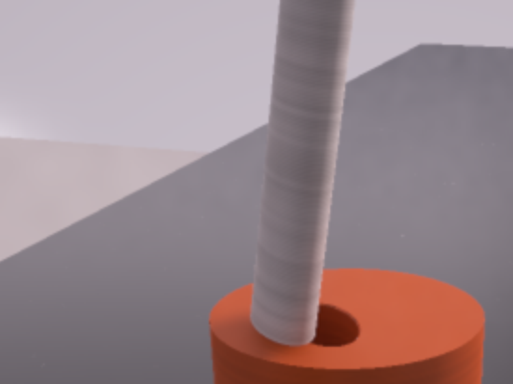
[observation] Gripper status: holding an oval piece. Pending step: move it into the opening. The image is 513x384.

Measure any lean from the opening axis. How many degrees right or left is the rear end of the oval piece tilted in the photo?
8° right.

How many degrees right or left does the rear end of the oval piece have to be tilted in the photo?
8° left.

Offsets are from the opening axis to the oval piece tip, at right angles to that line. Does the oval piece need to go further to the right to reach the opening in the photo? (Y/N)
Y

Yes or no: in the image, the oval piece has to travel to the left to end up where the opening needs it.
No

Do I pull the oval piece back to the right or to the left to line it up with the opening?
right

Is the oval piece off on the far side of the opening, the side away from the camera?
No

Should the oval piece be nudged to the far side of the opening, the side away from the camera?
Yes

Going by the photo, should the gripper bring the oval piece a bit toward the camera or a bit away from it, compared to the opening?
A bit away from the camera, 2.6 mm.
